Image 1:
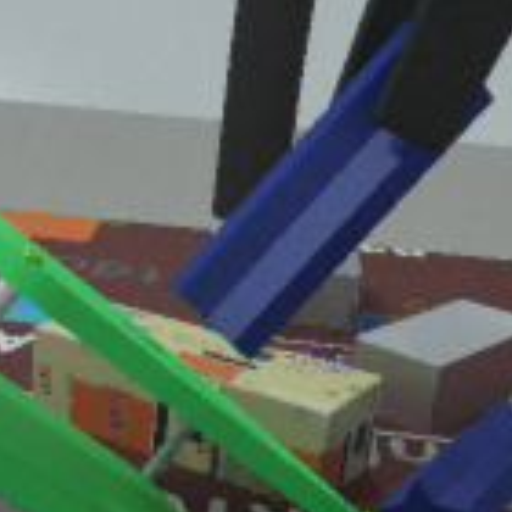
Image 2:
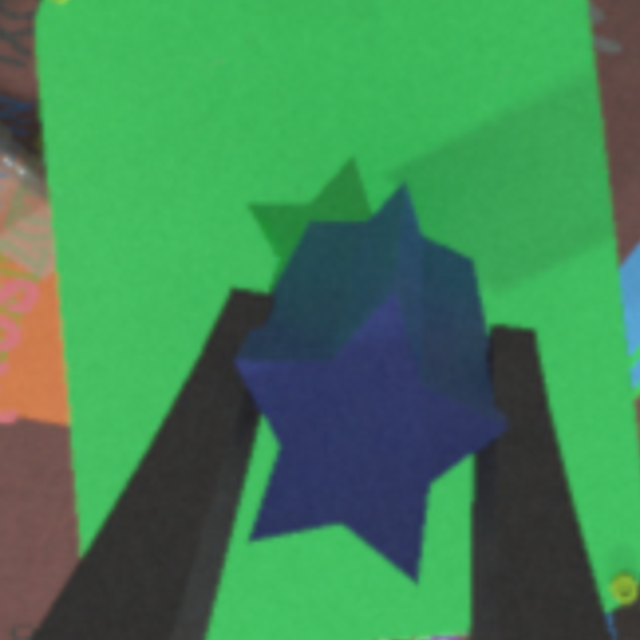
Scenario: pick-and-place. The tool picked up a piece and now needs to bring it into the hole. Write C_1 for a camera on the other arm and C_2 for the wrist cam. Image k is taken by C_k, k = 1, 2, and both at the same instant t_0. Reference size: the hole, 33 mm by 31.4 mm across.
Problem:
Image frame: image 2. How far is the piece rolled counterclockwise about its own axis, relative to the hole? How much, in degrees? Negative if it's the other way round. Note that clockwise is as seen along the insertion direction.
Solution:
-1
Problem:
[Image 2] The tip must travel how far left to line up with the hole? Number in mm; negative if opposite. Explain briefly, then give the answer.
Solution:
Tip at (385, 267), hole at (332, 254)
Gap along the axis ≈ 12.4 mm
Pushed straight in, it lands at (388, 247)
Its miss has a component of 56.1 px right
Scale that way ≈ 5.79 px/mm
Offset = 56.1 / 5.79 = 9.7 mm
Final answer: 9.7
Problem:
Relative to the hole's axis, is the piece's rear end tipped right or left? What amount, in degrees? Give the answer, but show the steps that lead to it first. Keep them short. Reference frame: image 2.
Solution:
Tip at (385, 267)
50 mm back along its center line: (373, 352)
If it were straight, that would be at (366, 379)
The difference has a component of 6.5 px right
At about 8.23 px/mm, that's 6.5 / 8.23 = 0.8 mm
Its rear end leans asin(0.8 / 50) = 1° that way, so its tip points left
Final answer: right, 1°
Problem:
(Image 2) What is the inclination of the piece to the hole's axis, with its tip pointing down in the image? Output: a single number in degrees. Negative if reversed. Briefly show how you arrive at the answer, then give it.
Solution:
Tip at (385, 267)
50 mm back along its center line: (373, 352)
If it were straight, that would be at (366, 379)
The difference has a component of 26.7 px up in the image
At about 8.41 px/mm, that's 26.7 / 8.41 = 3.2 mm
Its rear end leans asin(3.2 / 50) = 4° that way, so its tip points down in the image
Final answer: 4
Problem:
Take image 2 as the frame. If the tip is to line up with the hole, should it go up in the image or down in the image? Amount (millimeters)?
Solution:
down, 1.1 mm
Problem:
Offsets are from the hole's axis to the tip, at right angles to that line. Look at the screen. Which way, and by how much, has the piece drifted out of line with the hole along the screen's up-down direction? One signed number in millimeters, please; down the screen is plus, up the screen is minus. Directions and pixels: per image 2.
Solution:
-1.1 mm
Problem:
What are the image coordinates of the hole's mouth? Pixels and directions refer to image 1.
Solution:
(158, 349)
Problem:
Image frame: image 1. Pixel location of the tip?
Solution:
(207, 322)
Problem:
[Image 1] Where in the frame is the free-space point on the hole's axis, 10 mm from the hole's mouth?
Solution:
(184, 316)
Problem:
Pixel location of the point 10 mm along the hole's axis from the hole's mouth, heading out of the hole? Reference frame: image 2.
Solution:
(327, 269)
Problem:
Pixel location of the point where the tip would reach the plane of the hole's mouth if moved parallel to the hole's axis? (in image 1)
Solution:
(174, 363)
